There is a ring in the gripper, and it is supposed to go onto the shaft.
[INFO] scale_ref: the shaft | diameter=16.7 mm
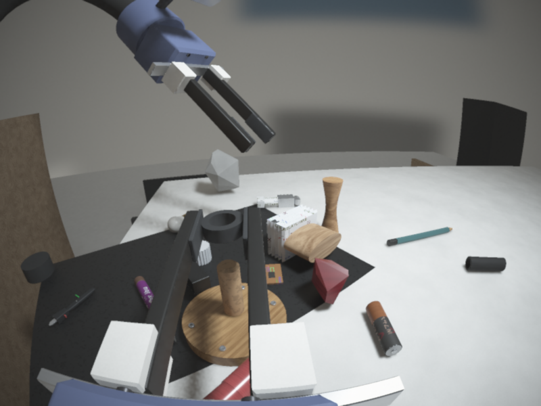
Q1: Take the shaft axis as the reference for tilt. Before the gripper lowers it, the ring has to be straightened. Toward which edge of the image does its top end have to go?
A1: Right

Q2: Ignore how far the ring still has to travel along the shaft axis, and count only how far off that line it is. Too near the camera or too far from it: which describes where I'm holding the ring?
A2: Too near the camera.

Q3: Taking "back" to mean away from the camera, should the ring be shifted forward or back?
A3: back
